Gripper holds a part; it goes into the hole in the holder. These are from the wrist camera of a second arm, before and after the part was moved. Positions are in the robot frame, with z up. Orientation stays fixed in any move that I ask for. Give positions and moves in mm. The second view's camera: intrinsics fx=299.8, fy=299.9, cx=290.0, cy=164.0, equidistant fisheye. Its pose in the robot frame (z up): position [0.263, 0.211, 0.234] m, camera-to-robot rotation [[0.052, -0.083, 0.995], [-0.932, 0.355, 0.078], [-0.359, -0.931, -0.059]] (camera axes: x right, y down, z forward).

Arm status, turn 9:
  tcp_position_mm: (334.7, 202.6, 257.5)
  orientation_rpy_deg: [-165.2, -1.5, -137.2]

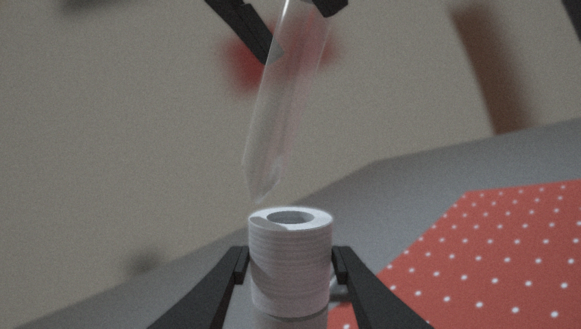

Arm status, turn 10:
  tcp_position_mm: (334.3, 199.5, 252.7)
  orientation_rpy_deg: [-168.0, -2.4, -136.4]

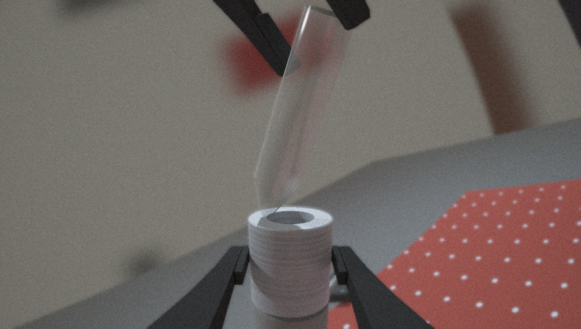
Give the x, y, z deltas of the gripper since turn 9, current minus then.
(-0.4, -3.1, -4.8)
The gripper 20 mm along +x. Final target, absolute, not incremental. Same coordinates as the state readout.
(354.3, 199.5, 252.7)
